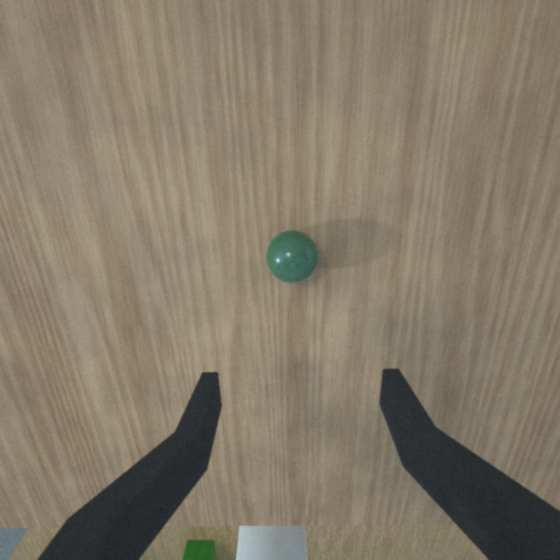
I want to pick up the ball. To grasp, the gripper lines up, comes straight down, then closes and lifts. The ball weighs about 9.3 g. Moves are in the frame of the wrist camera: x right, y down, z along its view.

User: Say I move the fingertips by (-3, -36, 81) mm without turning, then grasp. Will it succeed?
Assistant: No

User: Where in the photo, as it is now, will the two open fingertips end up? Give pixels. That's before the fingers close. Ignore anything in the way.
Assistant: (238, 285) and (334, 283)

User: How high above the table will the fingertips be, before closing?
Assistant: 19 mm
